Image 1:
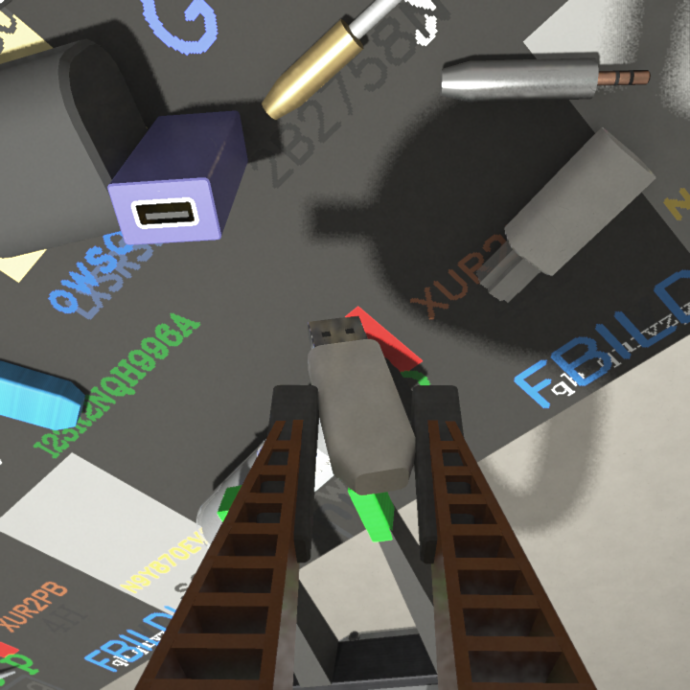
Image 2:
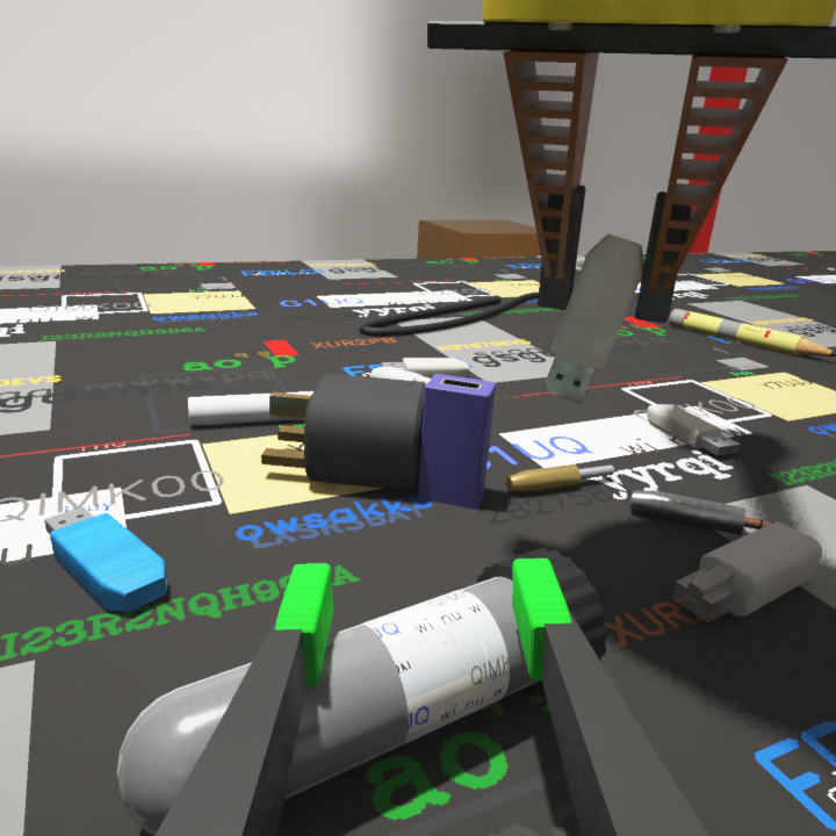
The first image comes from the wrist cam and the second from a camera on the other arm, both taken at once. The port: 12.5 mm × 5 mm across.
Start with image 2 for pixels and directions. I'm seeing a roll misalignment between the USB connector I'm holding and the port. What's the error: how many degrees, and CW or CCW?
4° CW

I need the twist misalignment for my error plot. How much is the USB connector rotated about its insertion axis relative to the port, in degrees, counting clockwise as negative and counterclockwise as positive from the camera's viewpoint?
-4°

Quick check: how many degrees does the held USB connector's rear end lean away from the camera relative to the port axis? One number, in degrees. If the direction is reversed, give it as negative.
-2

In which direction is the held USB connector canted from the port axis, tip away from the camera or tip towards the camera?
away

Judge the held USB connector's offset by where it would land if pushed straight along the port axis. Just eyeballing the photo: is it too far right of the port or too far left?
It's too far right.

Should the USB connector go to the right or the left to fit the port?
It should go to the left.

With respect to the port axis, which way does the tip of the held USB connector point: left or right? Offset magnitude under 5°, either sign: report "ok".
left

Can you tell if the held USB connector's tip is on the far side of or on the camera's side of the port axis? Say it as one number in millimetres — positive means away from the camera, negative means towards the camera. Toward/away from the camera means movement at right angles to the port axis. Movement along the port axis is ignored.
-29
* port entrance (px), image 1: (165, 213)
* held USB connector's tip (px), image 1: (333, 326)
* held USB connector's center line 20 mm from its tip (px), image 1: (351, 381)
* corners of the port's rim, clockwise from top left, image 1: (134, 204), (190, 201), (195, 221), (140, 225)
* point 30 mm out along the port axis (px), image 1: (127, 286)
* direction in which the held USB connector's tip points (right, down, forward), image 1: [-0.20, -0.59, 0.78]
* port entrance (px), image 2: (461, 383)
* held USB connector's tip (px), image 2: (562, 394)
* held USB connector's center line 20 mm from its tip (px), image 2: (587, 333)
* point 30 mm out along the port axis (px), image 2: (468, 298)
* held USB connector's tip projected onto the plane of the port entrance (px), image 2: (557, 427)
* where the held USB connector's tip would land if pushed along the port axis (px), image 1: (335, 300)

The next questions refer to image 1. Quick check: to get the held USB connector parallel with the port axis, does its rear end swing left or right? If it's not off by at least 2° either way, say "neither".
left

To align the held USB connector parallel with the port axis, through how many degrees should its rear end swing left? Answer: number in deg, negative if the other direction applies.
12
